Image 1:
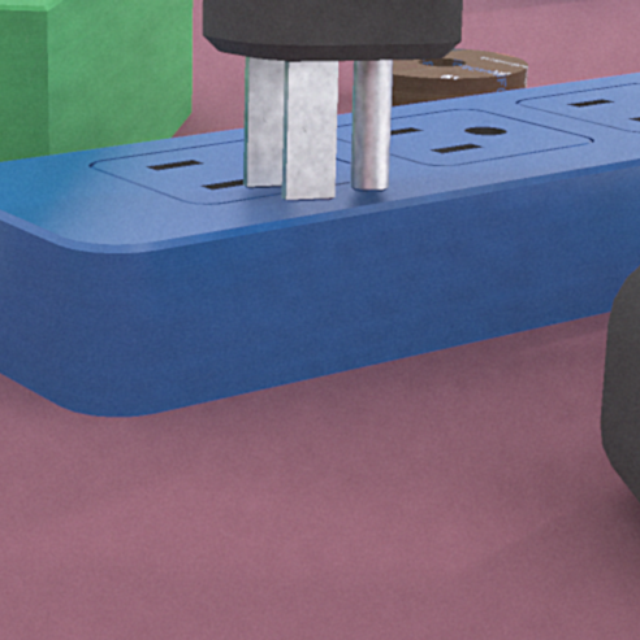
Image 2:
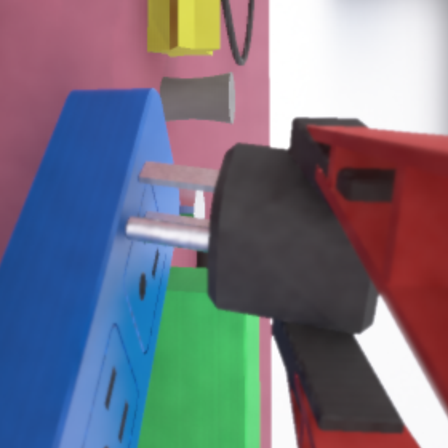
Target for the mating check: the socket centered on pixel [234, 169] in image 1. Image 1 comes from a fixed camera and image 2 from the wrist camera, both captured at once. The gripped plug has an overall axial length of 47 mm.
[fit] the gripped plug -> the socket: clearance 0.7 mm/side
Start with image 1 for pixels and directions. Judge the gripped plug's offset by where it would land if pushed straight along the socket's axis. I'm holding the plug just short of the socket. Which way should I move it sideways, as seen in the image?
Left.

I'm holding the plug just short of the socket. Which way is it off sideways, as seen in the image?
Right.

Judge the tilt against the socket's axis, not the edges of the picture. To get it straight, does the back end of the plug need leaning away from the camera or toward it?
Toward the camera

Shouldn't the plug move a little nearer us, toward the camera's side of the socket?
No

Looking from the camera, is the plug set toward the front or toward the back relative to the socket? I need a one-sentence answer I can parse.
It is set toward the front.

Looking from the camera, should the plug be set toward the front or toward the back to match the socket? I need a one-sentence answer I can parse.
It should be set toward the back.
